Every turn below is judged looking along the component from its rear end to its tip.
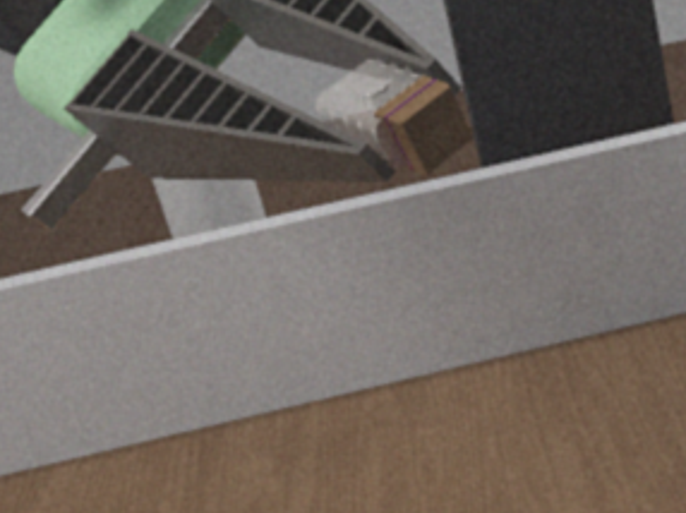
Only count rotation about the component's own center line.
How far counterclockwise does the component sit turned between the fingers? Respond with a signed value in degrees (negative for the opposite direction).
16
